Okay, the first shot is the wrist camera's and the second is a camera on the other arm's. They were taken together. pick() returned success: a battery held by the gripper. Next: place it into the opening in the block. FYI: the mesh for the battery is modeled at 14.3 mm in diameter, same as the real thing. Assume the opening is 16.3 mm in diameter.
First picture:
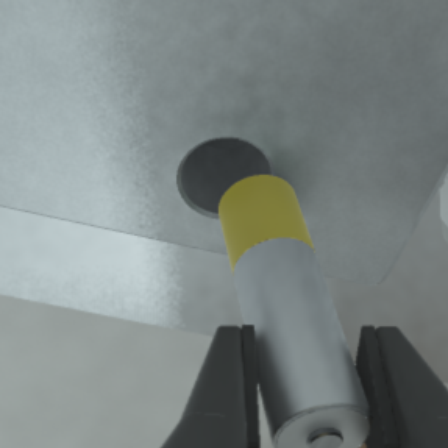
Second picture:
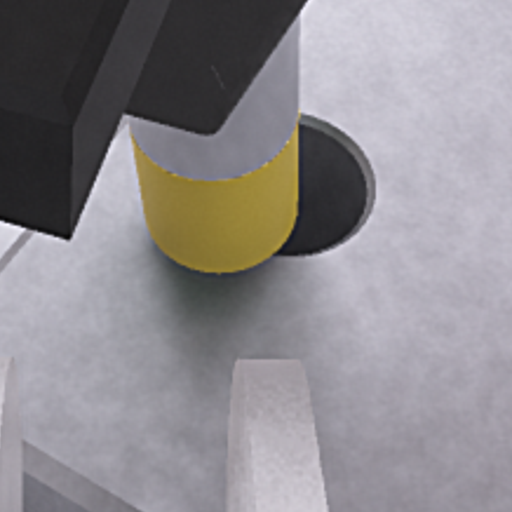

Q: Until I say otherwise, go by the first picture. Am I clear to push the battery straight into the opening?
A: No. Tilt the battery's back end 8° to the left and 4° nearer to the camera, pivoting on its tip. Shift the battery 5 mm to the left and 5 mm nearer to the camera. Then push it straight in.
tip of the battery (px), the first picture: (257, 205)
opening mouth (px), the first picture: (226, 180)
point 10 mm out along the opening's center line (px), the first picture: (226, 213)
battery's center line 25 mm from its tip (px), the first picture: (285, 305)
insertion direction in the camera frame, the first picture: [0.03, -0.68, 0.73]
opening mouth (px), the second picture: (282, 181)
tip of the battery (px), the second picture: (220, 206)
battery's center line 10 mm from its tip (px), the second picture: (216, 150)
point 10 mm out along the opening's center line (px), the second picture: (293, 113)
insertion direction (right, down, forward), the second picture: [0.00, 0.60, 0.80]
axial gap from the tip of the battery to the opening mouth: 1 mm
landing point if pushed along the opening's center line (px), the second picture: (219, 214)
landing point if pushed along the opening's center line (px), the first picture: (256, 201)

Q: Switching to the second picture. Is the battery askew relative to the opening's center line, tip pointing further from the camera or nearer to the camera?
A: further
